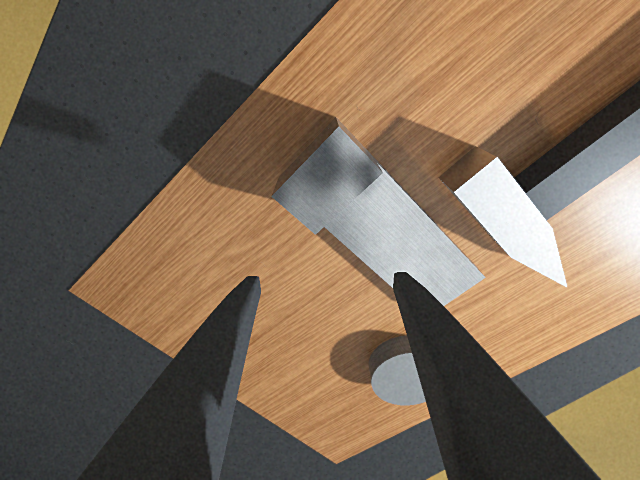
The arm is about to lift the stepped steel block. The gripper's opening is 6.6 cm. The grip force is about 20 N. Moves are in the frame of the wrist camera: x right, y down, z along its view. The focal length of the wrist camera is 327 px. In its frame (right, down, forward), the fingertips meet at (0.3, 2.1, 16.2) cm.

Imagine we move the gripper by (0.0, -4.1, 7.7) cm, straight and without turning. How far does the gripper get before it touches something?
About 7.3 cm

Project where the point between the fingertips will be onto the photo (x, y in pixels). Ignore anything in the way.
(324, 213)

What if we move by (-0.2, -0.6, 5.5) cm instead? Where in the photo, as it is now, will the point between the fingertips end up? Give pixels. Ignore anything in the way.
(321, 263)

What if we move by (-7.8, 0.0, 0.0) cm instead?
(169, 282)

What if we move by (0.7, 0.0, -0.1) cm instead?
(340, 282)

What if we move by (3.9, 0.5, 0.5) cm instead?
(402, 291)
